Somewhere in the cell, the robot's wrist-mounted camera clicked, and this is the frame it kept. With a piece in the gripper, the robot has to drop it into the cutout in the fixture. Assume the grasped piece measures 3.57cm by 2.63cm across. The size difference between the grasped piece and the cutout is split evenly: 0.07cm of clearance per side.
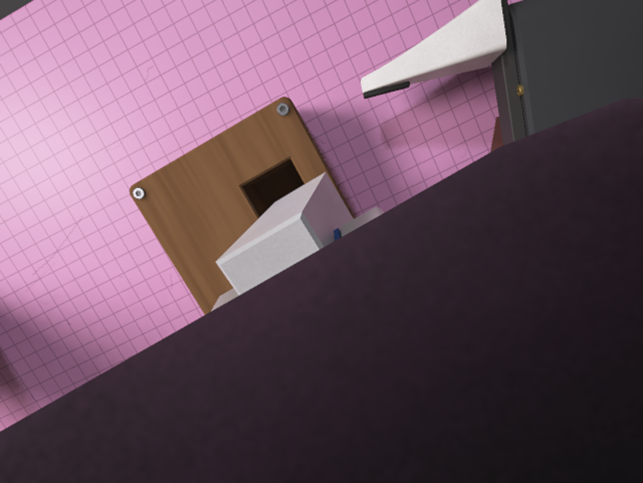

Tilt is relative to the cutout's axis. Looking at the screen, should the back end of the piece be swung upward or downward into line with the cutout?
upward

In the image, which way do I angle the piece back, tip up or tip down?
Tip down
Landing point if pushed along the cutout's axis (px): (322, 216)
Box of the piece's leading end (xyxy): [278, 175, 363, 264]
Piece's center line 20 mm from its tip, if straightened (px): (319, 227)
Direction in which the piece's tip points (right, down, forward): [0.08, -0.30, 0.95]

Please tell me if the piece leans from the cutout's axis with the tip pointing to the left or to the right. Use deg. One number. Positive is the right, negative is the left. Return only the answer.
3

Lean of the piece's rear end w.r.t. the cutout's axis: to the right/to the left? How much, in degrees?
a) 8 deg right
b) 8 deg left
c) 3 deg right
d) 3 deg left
d

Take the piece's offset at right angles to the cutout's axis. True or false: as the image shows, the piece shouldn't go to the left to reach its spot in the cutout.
False
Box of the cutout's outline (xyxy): [241, 158, 327, 251]

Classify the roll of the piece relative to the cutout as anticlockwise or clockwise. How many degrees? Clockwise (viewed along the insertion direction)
Anticlockwise, 2 deg

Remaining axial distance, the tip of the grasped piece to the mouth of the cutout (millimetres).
Can't tell exactly when looking along the axis: probably 5 to 26 mm. A look from the side would help.

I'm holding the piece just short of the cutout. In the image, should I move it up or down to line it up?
up
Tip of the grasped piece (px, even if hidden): (321, 221)
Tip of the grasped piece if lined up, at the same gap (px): (279, 209)
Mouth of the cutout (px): (284, 206)
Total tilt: 7 deg
